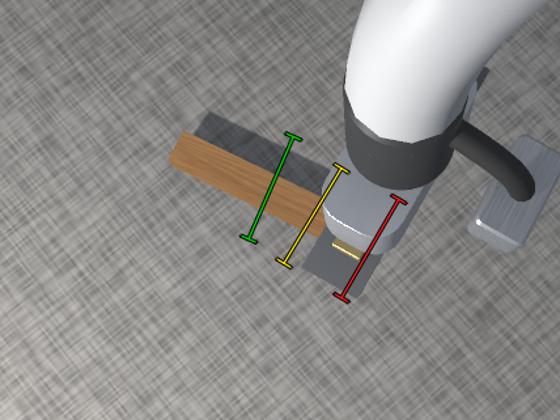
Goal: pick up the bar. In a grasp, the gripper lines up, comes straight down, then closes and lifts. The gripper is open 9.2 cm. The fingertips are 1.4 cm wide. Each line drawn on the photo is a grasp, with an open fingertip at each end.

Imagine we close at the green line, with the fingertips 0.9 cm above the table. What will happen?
It's held firmly, and lifts cleanly.
